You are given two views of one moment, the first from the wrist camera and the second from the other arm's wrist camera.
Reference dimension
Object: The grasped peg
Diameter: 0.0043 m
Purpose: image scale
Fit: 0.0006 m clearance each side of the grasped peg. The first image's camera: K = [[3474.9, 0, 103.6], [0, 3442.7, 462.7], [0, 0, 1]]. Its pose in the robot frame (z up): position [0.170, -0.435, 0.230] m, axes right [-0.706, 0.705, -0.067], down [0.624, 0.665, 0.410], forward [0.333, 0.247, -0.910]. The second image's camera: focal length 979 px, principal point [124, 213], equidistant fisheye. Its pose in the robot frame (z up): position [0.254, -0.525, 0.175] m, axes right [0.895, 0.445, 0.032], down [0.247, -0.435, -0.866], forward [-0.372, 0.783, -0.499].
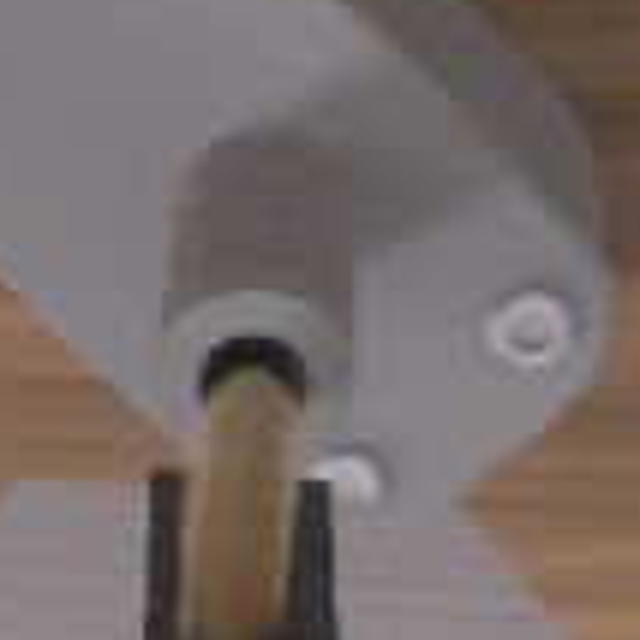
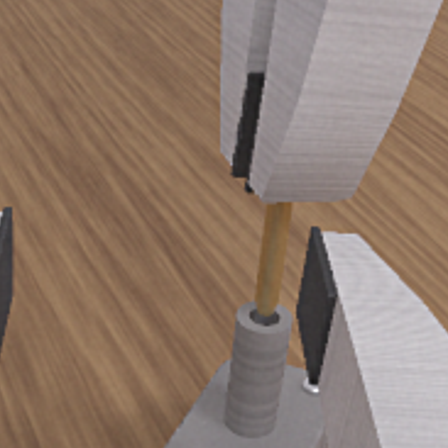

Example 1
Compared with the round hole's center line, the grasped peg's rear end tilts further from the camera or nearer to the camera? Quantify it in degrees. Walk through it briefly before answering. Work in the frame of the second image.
If it were straight, the grasped peg would be seen about 55° from end-on
It's seen about 55° from end-on
Its rear end leans 55 - 55 = 0°
Final answer: 0 degrees

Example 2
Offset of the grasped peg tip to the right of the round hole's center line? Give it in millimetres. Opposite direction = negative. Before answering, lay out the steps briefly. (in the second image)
Leading end at [265, 311], round hole at [264, 316]
Gap along the axis ≈ 1.1 mm
Pushed straight in, it lands at [264, 316]
Its miss has a component of 0.1 px to the left
Scale that way ≈ 5.78 px/mm
Offset = 0.1 / 5.78 = 0.0 mm
Final answer: 0.0
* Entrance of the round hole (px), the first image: [253, 385]
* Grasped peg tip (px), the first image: [252, 394]
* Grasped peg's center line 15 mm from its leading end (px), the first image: [242, 528]
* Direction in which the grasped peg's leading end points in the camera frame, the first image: [0.07, -0.41, 0.91]
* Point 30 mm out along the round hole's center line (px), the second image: [284, 162]
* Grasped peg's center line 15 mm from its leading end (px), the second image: [275, 237]
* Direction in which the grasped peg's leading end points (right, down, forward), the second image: [-0.03, 0.87, 0.50]
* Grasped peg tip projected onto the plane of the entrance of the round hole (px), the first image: [253, 385]
